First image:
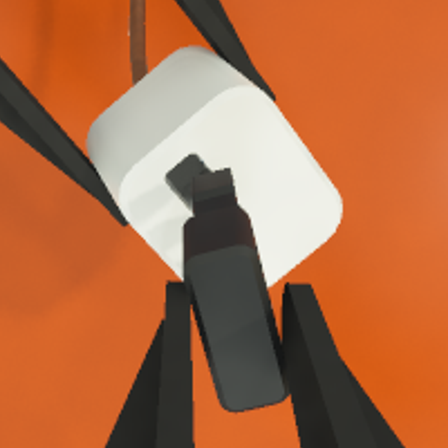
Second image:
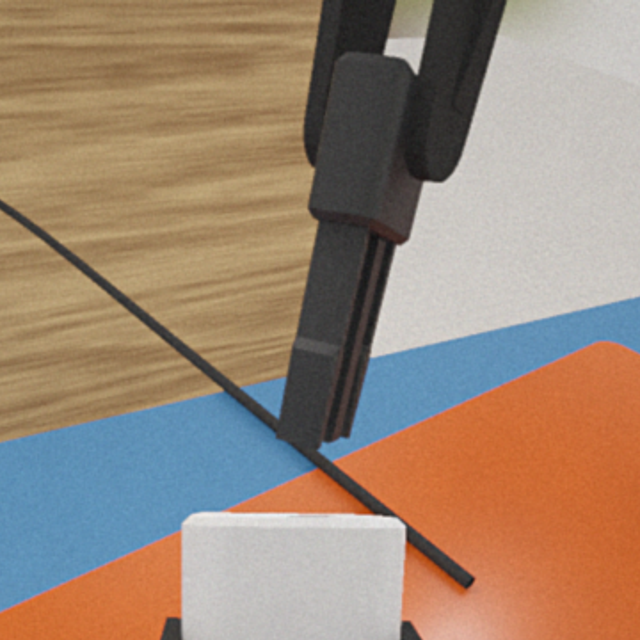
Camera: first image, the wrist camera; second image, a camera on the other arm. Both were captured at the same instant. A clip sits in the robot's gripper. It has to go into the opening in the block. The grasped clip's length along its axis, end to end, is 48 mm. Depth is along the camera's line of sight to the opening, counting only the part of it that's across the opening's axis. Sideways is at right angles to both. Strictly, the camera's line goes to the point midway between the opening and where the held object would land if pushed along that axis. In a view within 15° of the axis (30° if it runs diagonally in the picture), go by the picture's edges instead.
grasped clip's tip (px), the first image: (223, 218)
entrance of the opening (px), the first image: (208, 200)
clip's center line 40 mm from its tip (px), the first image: (235, 311)
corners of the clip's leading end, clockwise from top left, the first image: (191, 177), (230, 166), (253, 259), (216, 268)
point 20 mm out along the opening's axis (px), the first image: (245, 245)
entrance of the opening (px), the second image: (310, 516)
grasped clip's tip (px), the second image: (314, 438)
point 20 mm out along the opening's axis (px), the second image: (314, 393)
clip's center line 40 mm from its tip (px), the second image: (378, 149)
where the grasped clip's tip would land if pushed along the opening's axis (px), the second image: (311, 516)
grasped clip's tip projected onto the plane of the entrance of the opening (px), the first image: (201, 191)

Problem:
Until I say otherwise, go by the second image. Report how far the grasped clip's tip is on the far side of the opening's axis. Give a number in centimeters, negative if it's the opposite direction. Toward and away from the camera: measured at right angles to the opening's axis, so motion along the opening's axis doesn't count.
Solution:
-0.3

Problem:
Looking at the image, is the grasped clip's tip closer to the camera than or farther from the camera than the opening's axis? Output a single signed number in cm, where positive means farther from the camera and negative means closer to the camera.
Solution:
-0.3

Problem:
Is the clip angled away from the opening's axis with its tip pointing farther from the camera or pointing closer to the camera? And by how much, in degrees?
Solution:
farther, 14.7°

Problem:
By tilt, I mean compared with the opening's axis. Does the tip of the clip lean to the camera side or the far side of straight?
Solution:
It leans to the far side, by 14.7°.

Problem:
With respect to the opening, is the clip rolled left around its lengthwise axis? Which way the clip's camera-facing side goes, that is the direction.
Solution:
yes

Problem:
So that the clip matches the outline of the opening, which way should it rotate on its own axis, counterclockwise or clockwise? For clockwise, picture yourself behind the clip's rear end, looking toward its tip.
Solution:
counterclockwise

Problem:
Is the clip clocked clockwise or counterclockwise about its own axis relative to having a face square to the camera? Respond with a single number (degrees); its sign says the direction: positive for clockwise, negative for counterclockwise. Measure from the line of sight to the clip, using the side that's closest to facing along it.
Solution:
16.6

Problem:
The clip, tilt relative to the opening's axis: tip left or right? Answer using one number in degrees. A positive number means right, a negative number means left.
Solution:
-11.0

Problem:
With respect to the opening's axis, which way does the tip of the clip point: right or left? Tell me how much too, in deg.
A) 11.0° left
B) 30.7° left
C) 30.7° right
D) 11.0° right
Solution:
A

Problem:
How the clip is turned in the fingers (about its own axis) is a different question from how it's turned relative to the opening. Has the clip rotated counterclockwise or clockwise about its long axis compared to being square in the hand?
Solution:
counterclockwise
